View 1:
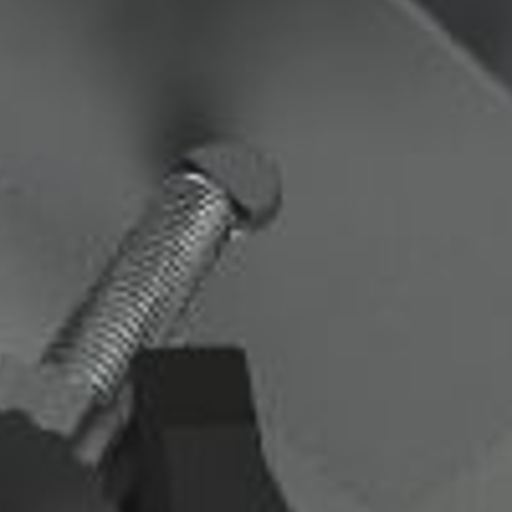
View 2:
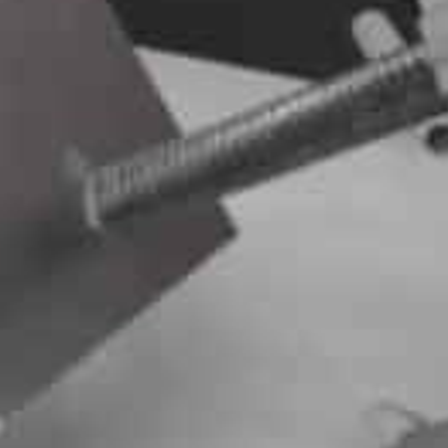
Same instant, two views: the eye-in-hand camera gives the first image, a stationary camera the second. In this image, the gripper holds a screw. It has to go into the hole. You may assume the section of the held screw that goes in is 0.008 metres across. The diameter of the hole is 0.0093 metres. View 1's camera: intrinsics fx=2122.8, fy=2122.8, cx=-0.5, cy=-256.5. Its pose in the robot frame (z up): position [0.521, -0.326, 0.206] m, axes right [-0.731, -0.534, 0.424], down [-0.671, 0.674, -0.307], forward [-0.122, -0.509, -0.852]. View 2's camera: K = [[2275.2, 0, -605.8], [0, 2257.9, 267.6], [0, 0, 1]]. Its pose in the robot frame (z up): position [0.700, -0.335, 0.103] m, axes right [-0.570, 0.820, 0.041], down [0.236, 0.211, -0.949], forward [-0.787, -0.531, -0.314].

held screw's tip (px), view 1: [194, 211]
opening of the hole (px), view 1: [225, 191]
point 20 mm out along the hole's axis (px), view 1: [209, 320]
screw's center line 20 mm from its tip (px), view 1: [128, 315]
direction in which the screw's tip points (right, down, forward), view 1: [0.36, -0.23, 0.90]
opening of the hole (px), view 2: [83, 188]
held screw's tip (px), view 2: [106, 205]
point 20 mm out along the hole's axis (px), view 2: [245, 108]
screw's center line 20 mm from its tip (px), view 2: [261, 144]
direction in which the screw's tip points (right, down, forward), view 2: [-0.56, 0.30, 0.77]
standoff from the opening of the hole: 2 mm
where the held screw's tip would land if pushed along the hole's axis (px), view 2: [92, 212]
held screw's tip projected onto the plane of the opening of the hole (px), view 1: [196, 200]
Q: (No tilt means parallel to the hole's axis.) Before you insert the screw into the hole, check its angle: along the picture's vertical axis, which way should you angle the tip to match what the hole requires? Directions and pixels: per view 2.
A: Down
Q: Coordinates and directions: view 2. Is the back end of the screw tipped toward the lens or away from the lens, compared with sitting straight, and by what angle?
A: Toward the lens, 12°
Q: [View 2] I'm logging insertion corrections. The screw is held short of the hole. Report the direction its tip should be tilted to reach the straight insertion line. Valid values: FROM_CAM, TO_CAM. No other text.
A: TO_CAM
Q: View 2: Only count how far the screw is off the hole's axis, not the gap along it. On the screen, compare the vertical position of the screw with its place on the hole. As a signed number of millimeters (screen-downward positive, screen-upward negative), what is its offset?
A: +3 mm
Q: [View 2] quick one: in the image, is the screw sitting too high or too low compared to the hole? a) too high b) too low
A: b
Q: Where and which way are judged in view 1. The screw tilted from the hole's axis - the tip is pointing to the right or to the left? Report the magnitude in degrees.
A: right, 12 degrees
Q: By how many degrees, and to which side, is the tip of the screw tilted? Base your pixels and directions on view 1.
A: 12° to the right
